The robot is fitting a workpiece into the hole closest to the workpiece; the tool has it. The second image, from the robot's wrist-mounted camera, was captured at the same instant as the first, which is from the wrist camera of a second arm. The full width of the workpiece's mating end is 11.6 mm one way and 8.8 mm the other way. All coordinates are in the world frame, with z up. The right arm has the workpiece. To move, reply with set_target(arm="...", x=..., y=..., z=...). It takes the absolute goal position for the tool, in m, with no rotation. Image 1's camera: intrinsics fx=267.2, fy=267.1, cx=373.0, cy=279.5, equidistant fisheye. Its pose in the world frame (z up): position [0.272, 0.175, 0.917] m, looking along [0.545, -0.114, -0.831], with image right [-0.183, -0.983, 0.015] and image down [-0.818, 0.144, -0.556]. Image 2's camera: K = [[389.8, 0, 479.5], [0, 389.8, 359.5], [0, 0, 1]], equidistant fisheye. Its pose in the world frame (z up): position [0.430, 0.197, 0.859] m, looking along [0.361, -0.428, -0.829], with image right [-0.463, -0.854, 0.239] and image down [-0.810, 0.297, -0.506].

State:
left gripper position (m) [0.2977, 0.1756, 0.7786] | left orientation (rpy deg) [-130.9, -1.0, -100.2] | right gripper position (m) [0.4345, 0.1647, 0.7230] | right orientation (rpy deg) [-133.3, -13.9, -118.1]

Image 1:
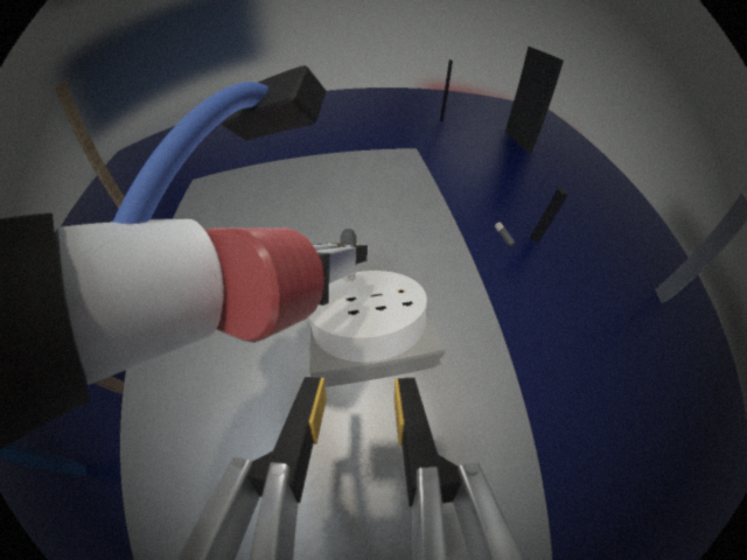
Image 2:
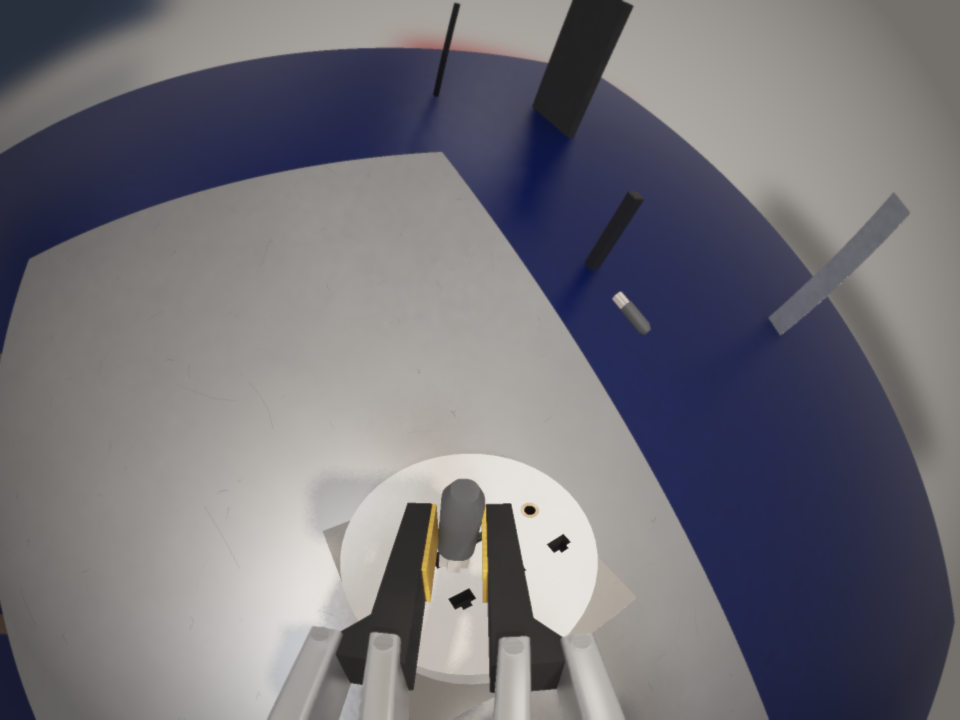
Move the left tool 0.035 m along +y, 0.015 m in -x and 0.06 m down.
set_target(arm="left", x=0.2827, y=0.2106, z=0.7186)
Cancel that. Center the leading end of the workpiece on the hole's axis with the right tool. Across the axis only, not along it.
set_target(arm="right", x=0.4315, y=0.1644, z=0.7246)
